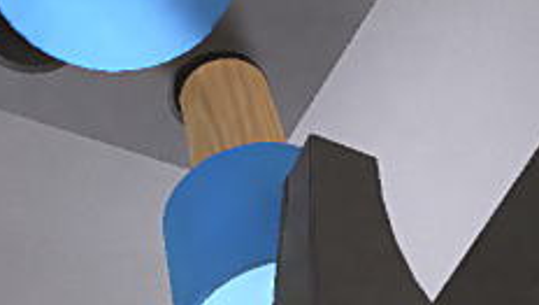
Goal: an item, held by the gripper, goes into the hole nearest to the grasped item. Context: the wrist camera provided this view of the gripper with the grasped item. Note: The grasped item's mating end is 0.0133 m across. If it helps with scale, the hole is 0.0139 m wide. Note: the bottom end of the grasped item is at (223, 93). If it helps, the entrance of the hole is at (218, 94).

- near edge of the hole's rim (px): (211, 55)
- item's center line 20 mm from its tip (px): (245, 174)
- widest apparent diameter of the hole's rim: 91 px
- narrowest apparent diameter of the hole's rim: 76 px
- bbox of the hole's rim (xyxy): [173, 55, 263, 131]
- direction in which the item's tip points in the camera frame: [-0.21, -0.59, 0.78]
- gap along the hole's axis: 1.9 mm
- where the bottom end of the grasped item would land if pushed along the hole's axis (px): (222, 86)
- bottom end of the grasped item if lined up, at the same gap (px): (220, 101)
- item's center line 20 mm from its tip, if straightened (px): (239, 175)

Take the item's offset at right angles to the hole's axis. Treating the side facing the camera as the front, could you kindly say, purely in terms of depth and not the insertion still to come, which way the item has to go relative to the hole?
Toward the back

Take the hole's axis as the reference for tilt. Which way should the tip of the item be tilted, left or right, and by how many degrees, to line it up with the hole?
Right, 2 degrees
